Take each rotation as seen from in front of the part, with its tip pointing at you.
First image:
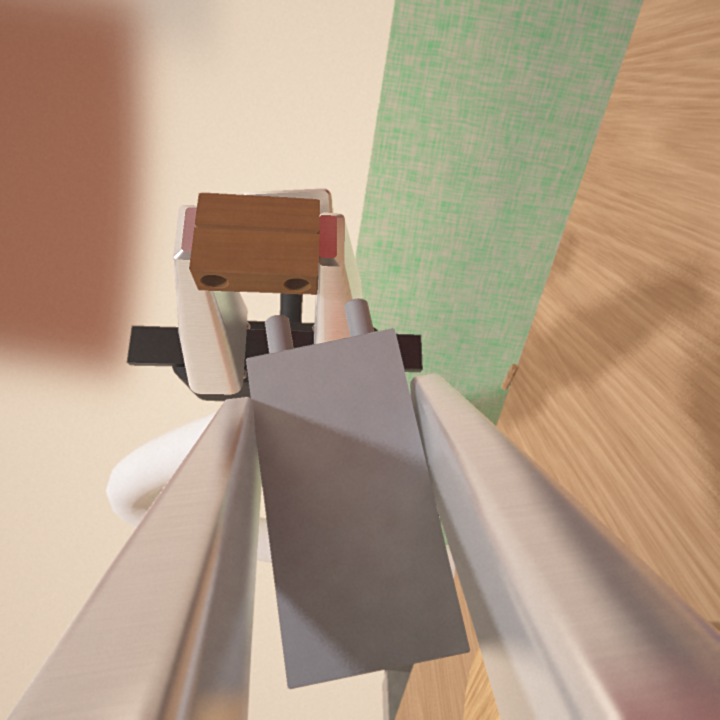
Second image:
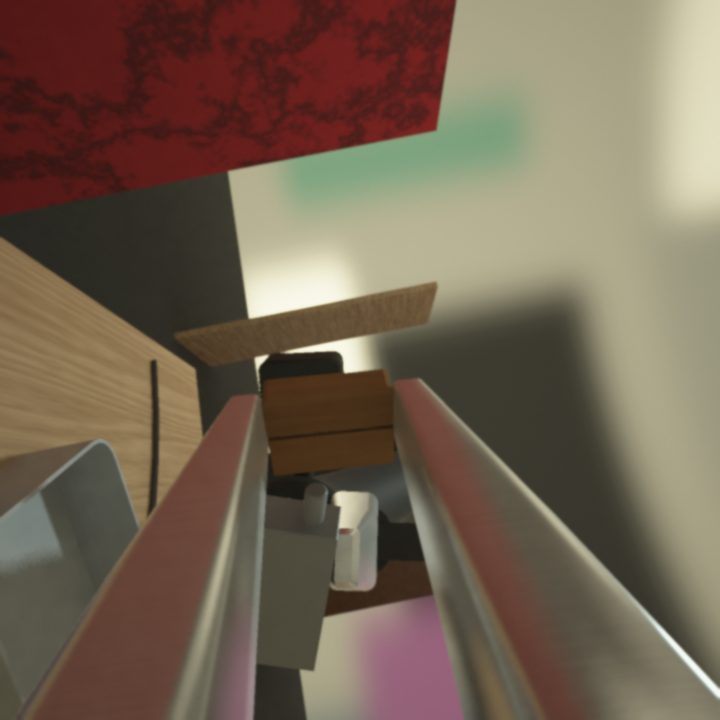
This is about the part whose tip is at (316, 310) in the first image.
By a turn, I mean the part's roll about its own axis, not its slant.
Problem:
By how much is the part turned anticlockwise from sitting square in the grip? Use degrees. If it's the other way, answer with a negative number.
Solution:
-5
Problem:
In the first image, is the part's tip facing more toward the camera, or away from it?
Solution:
Away
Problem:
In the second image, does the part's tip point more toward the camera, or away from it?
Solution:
Toward
